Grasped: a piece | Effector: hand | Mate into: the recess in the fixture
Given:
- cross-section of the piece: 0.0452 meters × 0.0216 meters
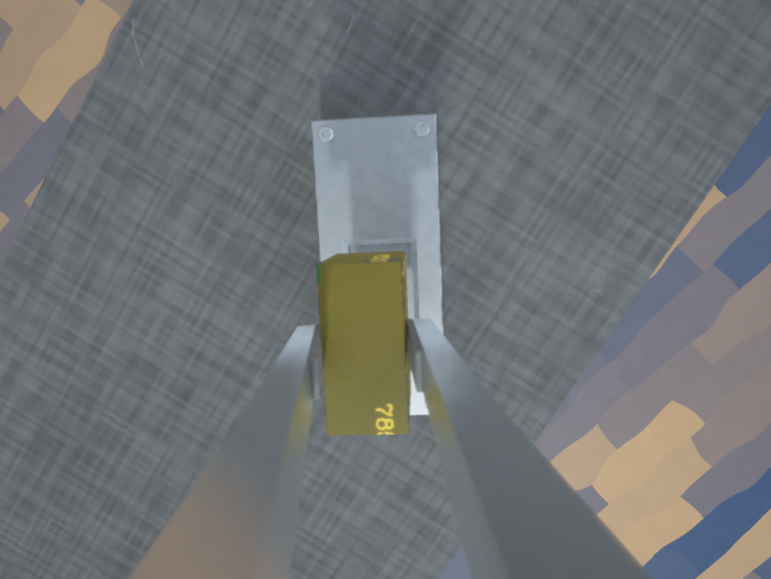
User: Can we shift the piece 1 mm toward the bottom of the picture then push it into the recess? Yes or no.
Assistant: Yes. It's already straight, so go ahead.
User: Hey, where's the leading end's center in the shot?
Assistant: (374, 322)
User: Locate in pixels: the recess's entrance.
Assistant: (382, 306)
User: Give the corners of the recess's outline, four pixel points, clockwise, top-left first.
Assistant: (347, 245), (411, 242), (416, 366), (354, 367)
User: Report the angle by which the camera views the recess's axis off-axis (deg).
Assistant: 10
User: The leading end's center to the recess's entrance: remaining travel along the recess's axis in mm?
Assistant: Hard to tell when looking along the axis: probably 19 to 42 mm. A side view would help.
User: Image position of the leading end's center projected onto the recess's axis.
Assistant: (374, 325)
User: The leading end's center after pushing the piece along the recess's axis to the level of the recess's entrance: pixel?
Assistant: (382, 303)
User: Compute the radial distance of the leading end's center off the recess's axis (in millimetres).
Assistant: 1
